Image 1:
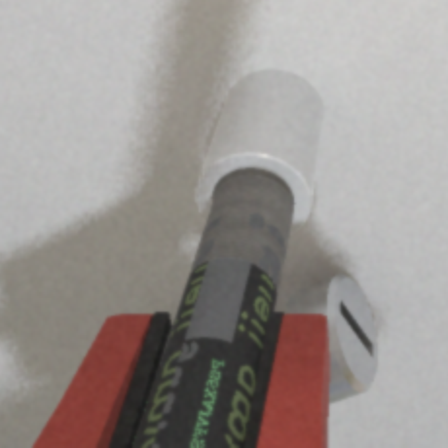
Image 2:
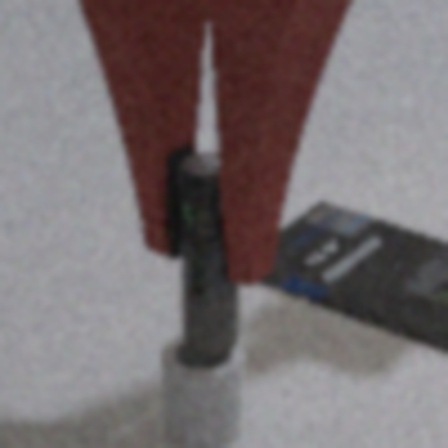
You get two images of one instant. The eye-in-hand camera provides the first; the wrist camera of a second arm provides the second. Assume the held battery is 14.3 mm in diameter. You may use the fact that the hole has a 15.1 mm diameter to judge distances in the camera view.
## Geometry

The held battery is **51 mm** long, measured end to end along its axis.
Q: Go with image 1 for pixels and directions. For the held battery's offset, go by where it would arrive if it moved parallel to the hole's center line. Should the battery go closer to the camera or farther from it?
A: Farther
